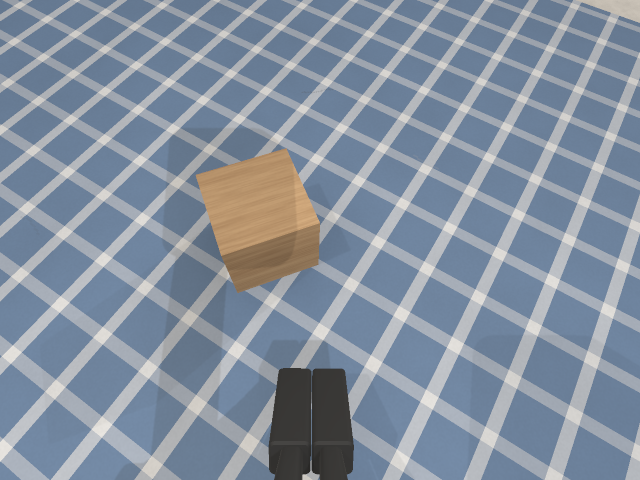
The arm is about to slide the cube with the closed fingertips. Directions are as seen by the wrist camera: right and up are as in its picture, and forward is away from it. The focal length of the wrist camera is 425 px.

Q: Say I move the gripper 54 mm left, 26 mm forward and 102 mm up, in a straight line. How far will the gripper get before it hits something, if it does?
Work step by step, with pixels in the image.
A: Path of the gripper's tip: (311, 381) to (148, 42)
Height above the table: 20 mm to 43 mm
After 36 mm, a finger hits the cube at (225, 254).
Answer: About 36 mm
